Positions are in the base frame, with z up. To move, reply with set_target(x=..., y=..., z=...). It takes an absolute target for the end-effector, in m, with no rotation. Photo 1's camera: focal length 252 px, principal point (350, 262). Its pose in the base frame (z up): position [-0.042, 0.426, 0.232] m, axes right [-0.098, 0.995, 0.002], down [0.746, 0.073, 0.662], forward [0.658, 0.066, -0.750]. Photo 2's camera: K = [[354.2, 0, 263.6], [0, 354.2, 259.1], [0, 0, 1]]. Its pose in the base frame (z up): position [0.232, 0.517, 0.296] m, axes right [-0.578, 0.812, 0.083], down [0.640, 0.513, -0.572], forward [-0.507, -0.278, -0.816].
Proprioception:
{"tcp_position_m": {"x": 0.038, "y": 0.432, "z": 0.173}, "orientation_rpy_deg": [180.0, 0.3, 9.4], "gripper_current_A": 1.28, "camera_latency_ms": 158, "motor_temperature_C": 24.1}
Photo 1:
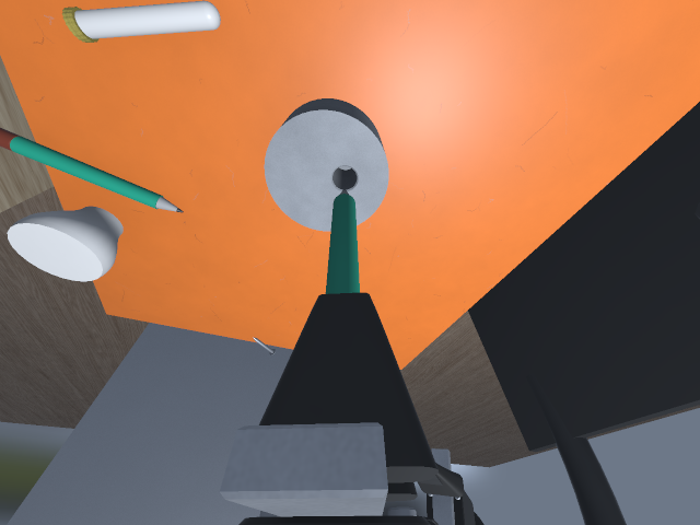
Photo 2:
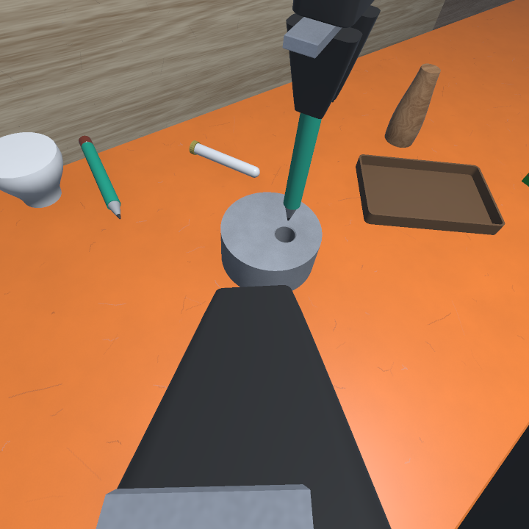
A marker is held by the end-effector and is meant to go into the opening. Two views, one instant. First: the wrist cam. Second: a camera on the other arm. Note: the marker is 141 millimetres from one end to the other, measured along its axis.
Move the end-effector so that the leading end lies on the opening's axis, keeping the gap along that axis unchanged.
set_target(x=0.038, y=0.432, z=0.173)
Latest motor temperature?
24.1 C
